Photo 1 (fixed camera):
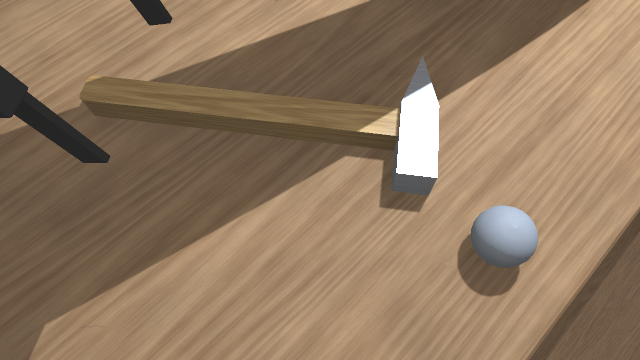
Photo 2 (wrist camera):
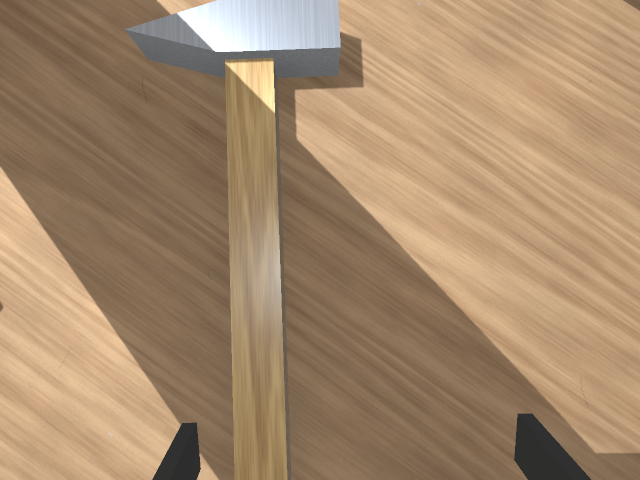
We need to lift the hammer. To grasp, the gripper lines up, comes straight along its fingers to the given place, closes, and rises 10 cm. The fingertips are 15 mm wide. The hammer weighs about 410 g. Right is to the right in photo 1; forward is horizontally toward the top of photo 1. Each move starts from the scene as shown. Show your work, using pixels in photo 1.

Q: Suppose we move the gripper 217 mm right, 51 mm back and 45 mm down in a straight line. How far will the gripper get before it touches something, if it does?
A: Path of the gripper's tip: (132, 85) to (527, 204)
Height above the table: 76 mm to 30 mm
Nothing is in the way.
Answer: All the way

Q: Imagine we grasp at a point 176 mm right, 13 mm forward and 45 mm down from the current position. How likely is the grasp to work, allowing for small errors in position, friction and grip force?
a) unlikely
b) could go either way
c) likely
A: Open fingertips: (439, 174) and (444, 60)
Their height above the table: 31 mm
Way in: clear.
Between the pads: nothing. They close 4 mm short of it.
Answer: a

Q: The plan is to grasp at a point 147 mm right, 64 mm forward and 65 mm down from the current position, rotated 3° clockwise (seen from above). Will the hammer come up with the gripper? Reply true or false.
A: Open fingertips: (376, 122) and (394, 29)
Their height above the table: 11 mm
Way in: a finger hits the hammer at (363, 117).
Answer: false

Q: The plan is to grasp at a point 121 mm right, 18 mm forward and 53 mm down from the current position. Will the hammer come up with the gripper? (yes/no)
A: Open fingertips: (345, 173) and (362, 63)
Their height above the table: 23 mm
Way in: clear.
Between the pads: nothing. They close 3 mm short of it.
Answer: no

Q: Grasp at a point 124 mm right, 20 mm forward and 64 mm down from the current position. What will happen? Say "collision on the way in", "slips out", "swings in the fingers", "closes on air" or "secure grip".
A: Open fingertips: (348, 179) and (364, 72)
Their height above the table: 12 mm
Way in: clear.
The fingers overlap it by 9 mm from their tips.
Width at the pads: 21 mm
Once gripped, the pads press on it head-on.
Weight: about 410 g
Center of mass: (391, 130)
The pads can hold that.
Answer: secure grip

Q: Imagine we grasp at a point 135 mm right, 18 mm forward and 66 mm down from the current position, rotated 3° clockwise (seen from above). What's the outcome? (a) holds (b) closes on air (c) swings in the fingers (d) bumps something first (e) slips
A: Open fingertips: (362, 183) and (383, 77)
Their height above the table: 10 mm
Way in: clear.
The fingers overlap it by 11 mm from their tips.
Width at the pads: 22 mm
Once gripped, the pads press on it head-on.
Weight: about 410 g
Center of mass: (391, 130)
The pads can hold that.
Answer: a

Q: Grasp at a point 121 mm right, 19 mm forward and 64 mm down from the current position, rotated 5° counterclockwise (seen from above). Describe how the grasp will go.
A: Open fingertips: (349, 181) and (355, 73)
Their height above the table: 12 mm
Way in: clear.
The fingers overlap it by 9 mm from their tips.
Width at the pads: 22 mm
Once gripped, the pads press on it head-on.
Weight: about 410 g
Center of mass: (391, 130)
The pads can hold that.
Answer: It's held firmly, and lifts cleanly.
